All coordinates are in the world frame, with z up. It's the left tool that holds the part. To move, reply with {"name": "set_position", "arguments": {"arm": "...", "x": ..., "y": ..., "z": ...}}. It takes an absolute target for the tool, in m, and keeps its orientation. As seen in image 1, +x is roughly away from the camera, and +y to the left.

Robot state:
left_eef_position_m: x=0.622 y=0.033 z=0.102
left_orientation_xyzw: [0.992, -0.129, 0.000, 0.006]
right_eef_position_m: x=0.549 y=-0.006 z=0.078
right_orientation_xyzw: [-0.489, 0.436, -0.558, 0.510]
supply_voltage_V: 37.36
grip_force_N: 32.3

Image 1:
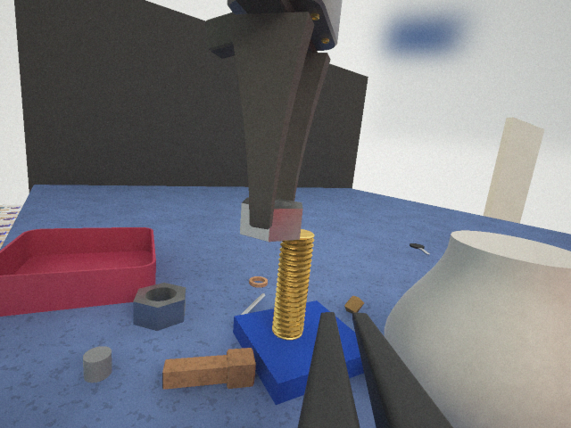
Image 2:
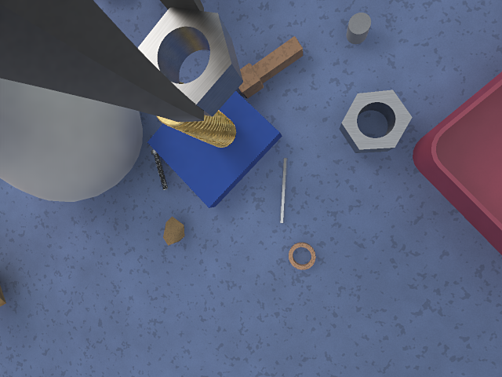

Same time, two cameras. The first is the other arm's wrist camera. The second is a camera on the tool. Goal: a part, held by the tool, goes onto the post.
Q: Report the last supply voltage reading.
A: 37.36 V
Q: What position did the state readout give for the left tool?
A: x=0.622 y=0.033 z=0.102
